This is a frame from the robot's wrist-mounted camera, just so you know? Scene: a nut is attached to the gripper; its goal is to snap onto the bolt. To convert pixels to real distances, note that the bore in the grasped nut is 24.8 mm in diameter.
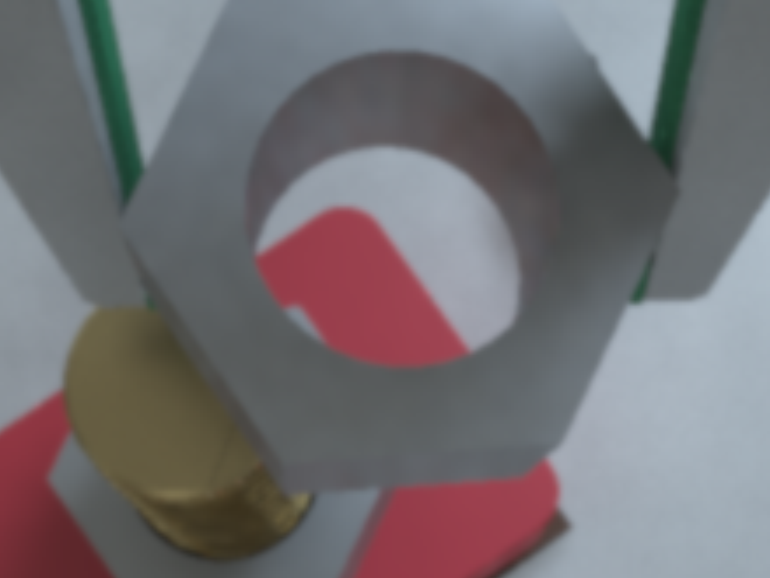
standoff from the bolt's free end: 9.0 mm
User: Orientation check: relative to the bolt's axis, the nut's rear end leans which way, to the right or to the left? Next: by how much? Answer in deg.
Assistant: right, 3°
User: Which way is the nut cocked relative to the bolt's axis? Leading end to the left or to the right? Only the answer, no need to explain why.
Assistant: left
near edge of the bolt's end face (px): (205, 487)
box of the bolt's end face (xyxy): [68, 276, 286, 491]
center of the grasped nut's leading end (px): (387, 280)
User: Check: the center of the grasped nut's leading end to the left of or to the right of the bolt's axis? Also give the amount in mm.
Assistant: right, 22.1 mm
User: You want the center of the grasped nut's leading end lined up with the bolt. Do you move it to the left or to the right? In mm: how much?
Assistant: left, 22.1 mm
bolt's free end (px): (177, 382)
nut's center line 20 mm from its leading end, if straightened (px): (385, 191)
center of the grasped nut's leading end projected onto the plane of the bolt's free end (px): (388, 312)
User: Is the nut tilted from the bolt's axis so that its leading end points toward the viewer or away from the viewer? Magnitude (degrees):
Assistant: away, 5°
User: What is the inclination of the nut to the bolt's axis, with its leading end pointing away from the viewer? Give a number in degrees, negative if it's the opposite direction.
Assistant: 5
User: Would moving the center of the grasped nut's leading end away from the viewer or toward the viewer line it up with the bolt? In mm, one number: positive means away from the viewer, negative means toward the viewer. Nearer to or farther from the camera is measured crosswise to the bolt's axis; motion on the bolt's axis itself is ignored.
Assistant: -1.2
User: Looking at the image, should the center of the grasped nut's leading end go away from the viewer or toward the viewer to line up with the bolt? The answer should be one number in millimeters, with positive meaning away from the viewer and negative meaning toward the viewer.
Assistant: -1.2
